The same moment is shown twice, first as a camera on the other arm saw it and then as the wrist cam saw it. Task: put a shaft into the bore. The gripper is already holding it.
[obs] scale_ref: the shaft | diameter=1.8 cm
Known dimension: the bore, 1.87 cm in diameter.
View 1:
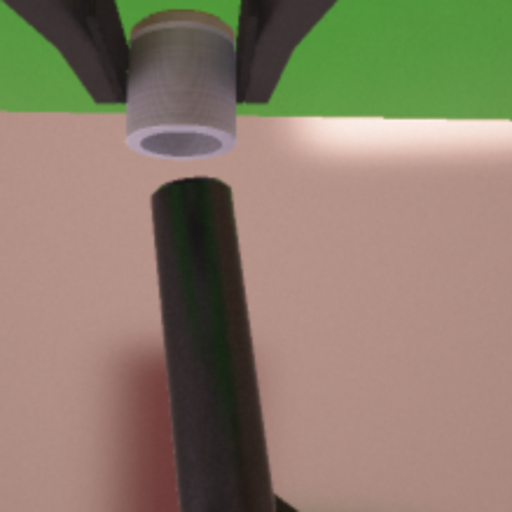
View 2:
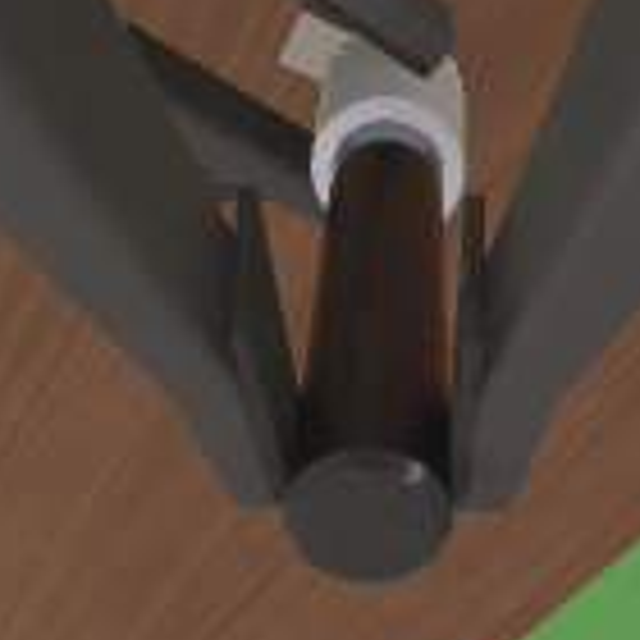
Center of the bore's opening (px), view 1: (181, 144)
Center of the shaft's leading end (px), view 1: (190, 188)
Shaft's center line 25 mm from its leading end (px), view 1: (203, 302)
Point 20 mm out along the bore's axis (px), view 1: (180, 231)
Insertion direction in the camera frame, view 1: [0.00, -0.96, 0.28]
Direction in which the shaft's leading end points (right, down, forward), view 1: [-0.12, -0.93, 0.34]
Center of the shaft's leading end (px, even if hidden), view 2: (386, 193)
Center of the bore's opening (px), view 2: (387, 174)
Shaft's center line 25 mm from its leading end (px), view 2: (382, 263)
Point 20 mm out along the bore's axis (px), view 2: (383, 241)
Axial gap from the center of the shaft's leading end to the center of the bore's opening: 10 mm
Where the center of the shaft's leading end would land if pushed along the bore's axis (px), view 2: (388, 159)
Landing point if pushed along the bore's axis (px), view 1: (190, 143)

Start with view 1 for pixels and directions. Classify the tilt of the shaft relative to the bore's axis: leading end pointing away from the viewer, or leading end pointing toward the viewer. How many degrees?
4.0 degrees away

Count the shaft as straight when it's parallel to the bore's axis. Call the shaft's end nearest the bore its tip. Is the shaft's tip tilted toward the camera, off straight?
No.

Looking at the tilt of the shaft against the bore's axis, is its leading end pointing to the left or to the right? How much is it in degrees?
6.6 degrees left

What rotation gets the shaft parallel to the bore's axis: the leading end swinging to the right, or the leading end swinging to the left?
Right

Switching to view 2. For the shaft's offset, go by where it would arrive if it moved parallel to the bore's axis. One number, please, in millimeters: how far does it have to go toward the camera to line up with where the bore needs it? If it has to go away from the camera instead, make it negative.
-2 mm

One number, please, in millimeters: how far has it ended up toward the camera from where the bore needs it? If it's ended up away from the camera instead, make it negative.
+2 mm

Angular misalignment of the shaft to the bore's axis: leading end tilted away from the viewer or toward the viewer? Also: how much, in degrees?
7.7 degrees away

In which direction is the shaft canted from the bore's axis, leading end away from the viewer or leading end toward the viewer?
Away
